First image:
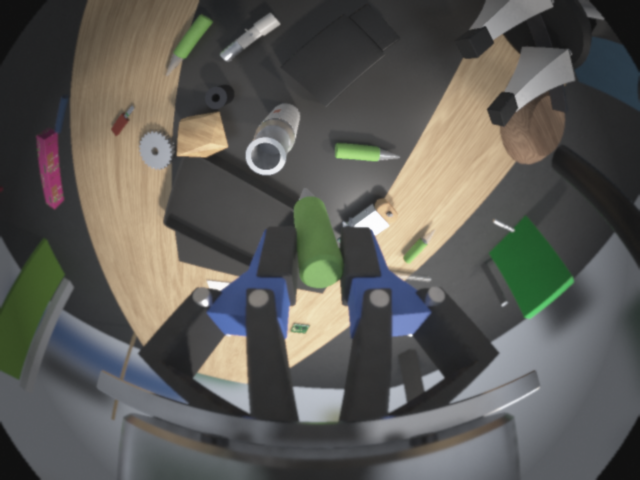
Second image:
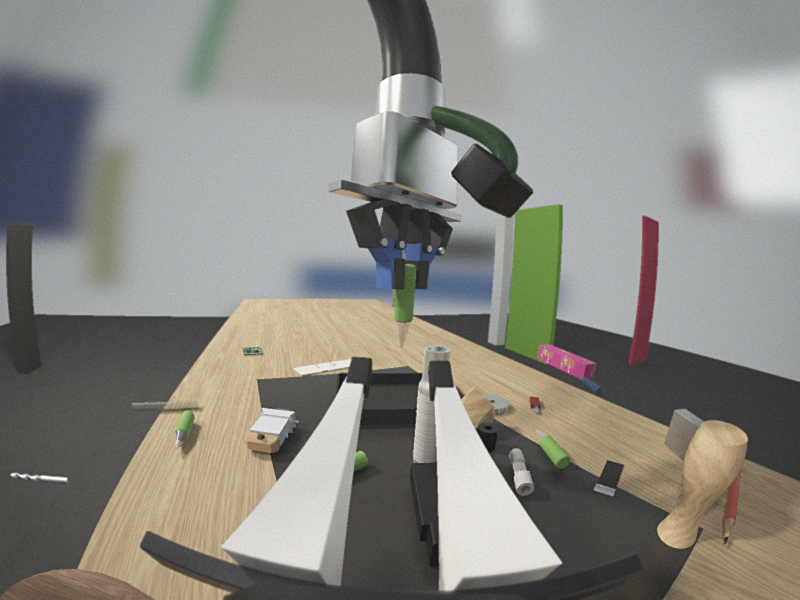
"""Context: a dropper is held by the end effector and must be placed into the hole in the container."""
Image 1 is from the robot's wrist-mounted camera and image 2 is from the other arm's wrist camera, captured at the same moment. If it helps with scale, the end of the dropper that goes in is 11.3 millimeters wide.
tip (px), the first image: (305, 189)
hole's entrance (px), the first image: (265, 156)
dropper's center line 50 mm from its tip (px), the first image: (319, 256)
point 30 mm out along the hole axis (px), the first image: (251, 188)
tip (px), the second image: (401, 347)
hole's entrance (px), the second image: (437, 349)
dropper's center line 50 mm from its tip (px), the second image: (405, 277)
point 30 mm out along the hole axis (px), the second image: (440, 307)
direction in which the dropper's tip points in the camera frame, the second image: [-0.05, 0.96, 0.26]
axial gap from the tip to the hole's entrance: 0.3 mm
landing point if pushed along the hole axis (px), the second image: (401, 347)
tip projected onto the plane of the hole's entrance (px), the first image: (305, 189)
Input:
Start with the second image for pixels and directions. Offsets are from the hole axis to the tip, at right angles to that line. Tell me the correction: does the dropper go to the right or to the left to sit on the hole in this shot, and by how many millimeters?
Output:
To the right, 25.3 millimeters
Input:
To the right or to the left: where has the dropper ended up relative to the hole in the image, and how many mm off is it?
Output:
To the left, 25.3 mm
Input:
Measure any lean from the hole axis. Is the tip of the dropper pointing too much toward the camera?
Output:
No
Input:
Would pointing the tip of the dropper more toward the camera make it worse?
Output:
No
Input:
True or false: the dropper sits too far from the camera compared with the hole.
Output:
False
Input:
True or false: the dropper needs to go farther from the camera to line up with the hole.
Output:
True
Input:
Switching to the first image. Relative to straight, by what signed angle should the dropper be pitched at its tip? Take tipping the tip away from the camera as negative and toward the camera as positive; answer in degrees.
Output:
+7°
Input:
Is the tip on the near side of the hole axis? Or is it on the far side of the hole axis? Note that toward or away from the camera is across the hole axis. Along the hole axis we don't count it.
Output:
far side
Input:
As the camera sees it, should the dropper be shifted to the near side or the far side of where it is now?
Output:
the near side
